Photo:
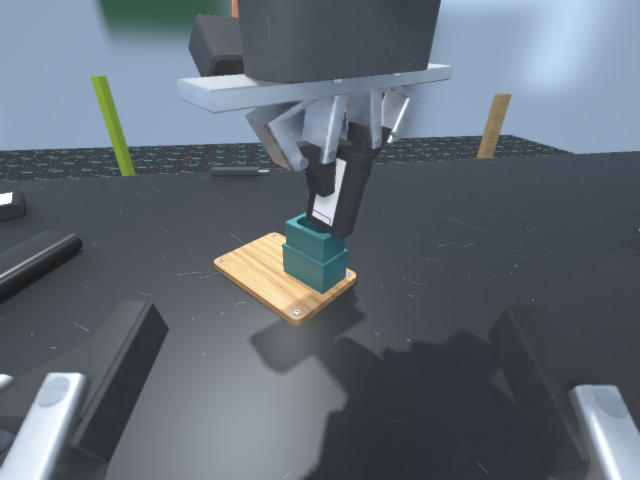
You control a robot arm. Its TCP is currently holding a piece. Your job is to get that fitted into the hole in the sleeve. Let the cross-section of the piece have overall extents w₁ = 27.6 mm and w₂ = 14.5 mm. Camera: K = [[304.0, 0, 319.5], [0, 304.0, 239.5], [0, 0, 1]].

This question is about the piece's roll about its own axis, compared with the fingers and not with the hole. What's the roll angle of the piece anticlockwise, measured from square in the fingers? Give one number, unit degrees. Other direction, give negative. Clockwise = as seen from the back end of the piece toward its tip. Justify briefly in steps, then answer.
Across its tip, its midline runs from (310, 214) to (348, 236)
Square in the fingers, that would run from (312, 213) to (345, 237)
So it's rolled about 8° anticlockwise
Answer: 8
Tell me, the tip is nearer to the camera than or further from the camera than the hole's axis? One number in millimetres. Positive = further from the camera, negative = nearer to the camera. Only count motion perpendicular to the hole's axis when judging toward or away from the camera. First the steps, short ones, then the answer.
Tip at (328, 224), hole at (315, 224)
Gap along the axis ≈ 20.7 mm
Pushed straight in, it lands at (327, 256)
Its miss has a component of 31.6 px nearer to the camera
Scale that way ≈ 0.81 px/mm
Offset = 31.6 / 0.81 = 39.0 mm
Answer: -39.0
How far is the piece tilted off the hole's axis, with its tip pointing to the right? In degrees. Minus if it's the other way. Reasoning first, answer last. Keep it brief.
Tip at (328, 224)
30 mm back along its center line: (340, 172)
If it were straight, that would be at (330, 170)
The difference has a component of 9.5 px to the right
At about 2.05 px/mm, that's 9.5 / 2.05 = 4.6 mm
Its back end leans asin(4.6 / 30) = 9° that way, so its tip points to the left
Answer: -9
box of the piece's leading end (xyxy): [306, 213, 350, 237]
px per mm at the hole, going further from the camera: 0.7
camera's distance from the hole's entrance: 20.8 cm
